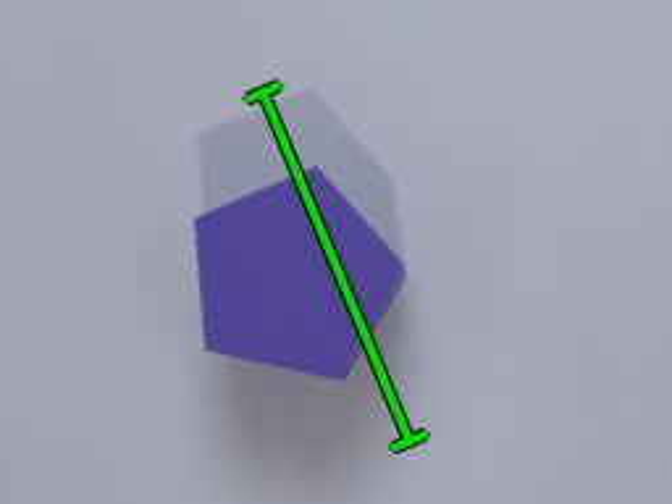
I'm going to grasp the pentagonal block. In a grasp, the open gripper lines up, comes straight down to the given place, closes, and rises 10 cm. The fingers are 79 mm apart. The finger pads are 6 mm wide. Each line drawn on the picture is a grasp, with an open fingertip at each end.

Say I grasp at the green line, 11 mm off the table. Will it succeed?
Yes
